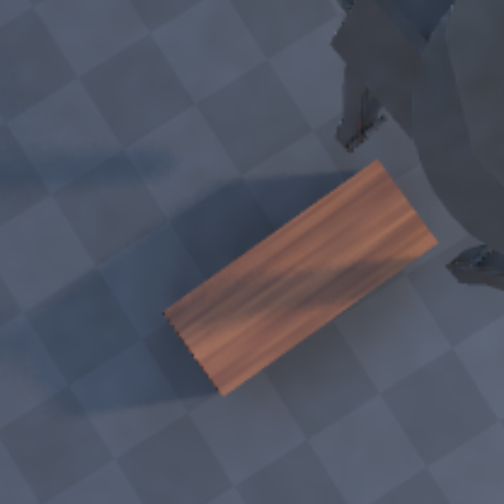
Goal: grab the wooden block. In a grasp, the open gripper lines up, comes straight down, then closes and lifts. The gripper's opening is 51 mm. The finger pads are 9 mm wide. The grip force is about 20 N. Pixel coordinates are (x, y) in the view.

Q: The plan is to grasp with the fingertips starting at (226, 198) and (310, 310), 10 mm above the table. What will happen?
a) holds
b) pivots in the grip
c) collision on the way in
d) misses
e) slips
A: c
